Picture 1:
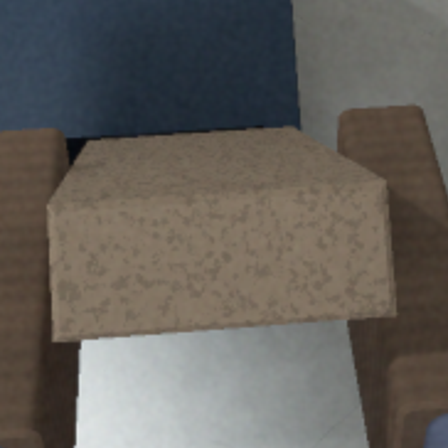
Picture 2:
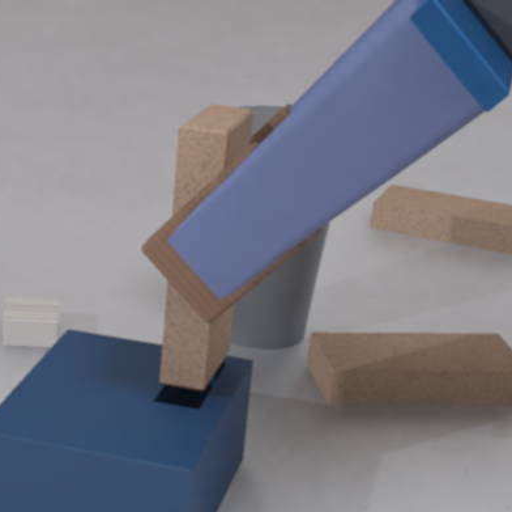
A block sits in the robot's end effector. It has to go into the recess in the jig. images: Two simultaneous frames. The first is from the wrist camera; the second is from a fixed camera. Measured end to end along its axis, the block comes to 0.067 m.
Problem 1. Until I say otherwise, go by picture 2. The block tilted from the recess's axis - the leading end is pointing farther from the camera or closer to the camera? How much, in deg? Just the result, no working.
closer, 2°
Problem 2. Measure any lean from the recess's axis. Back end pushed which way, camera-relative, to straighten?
Toward the camera.
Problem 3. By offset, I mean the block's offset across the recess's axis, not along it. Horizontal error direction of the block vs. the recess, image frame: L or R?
R
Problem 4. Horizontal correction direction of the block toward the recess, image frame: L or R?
L
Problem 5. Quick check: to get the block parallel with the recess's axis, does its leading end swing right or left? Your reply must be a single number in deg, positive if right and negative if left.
0
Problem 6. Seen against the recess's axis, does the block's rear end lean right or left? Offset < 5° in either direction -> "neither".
neither
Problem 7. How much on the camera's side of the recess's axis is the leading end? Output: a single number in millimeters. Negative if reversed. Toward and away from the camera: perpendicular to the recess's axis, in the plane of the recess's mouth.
-4.5
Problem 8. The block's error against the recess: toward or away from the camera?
Away
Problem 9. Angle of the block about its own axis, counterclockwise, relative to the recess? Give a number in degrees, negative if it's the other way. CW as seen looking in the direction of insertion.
0
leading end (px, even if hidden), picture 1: (193, 173)
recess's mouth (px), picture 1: (163, 173)
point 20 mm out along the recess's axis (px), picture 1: (159, 191)
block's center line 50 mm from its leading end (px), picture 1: (212, 229)
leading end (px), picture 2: (195, 367)
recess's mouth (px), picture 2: (191, 381)
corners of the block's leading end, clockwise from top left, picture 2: (190, 346), (226, 352), (201, 390), (162, 383)
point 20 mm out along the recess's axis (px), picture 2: (196, 312)
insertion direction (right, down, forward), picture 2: [-0.06, 0.86, 0.50]
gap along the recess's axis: 2.3 mm
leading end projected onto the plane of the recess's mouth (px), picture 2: (195, 375)
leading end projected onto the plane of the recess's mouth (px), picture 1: (193, 171)
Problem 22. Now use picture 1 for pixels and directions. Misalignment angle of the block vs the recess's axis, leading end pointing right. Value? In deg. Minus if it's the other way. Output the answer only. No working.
-2
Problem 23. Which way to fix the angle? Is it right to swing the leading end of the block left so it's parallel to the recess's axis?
no
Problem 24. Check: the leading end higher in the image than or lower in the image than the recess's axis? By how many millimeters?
higher, 0.3 mm
